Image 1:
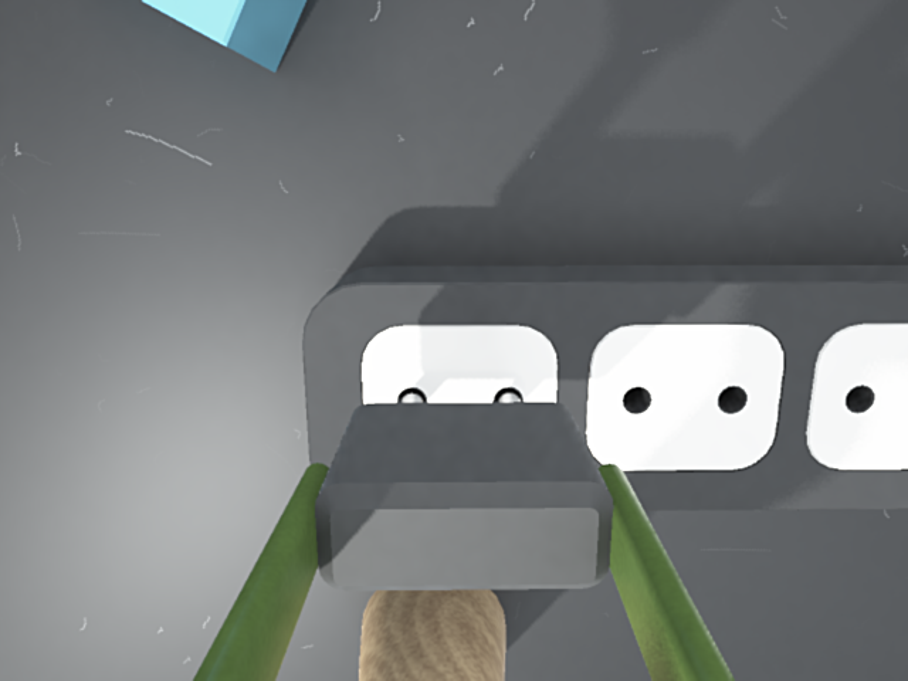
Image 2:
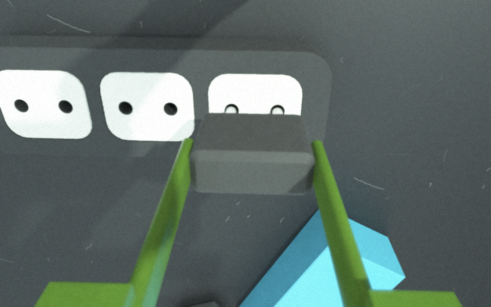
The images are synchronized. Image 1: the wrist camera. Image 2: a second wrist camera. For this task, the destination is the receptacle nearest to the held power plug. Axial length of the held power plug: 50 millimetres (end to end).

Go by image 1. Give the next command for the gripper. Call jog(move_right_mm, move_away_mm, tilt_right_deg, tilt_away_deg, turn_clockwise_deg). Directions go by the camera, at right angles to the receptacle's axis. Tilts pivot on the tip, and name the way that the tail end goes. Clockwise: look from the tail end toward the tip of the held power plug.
jog(-0.1, -0.1, 0, 0, 0)
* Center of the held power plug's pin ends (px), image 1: (460, 403)
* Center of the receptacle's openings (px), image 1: (460, 401)
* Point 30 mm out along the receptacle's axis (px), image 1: (461, 469)
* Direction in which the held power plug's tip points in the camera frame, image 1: [-0.01, -0.24, 0.97]
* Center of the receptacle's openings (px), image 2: (254, 110)
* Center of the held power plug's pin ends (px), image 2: (254, 111)
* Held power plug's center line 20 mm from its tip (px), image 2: (253, 133)
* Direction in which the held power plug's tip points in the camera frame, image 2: [0.04, -0.49, 0.87]
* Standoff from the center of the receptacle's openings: 1.0 mm
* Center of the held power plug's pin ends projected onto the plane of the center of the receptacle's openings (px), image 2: (254, 110)
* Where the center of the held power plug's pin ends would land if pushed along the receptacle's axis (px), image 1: (460, 401)
